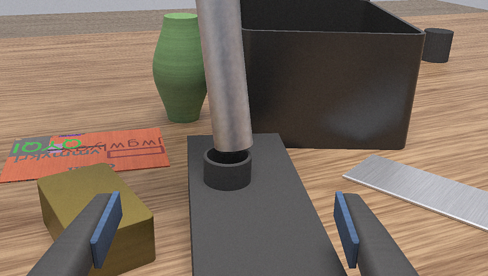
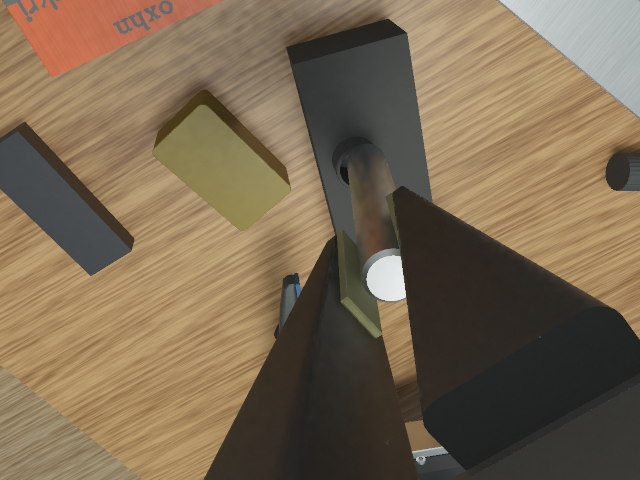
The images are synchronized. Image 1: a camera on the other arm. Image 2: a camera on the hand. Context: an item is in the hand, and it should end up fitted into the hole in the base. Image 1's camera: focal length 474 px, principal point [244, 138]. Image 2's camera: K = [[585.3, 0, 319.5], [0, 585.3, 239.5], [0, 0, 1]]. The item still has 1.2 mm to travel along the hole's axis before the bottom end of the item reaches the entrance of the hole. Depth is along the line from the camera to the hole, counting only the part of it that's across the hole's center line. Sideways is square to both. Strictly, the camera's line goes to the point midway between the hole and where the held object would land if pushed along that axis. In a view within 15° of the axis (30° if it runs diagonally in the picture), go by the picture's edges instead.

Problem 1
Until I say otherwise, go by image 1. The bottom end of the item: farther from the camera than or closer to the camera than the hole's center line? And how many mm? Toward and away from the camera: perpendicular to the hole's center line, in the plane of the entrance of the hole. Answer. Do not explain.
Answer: 3.2 mm farther
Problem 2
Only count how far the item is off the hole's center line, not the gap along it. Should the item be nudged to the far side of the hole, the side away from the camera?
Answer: No
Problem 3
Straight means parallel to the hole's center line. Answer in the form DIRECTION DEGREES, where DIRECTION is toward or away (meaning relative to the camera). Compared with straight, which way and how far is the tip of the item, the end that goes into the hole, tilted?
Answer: toward 6
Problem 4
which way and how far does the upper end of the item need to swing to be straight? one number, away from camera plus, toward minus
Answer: -6°
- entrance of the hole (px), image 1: [227, 154]
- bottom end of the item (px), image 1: [234, 148]
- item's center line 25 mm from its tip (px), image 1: [226, 85]
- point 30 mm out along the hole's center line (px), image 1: [228, 80]
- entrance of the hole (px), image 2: [359, 168]
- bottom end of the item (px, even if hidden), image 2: [366, 161]
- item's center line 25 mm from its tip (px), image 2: [370, 182]
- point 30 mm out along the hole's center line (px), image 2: [376, 202]
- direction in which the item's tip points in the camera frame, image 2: [0.00, -0.42, 0.91]
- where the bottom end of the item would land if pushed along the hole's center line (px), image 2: [365, 160]
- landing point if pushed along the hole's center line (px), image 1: [234, 151]
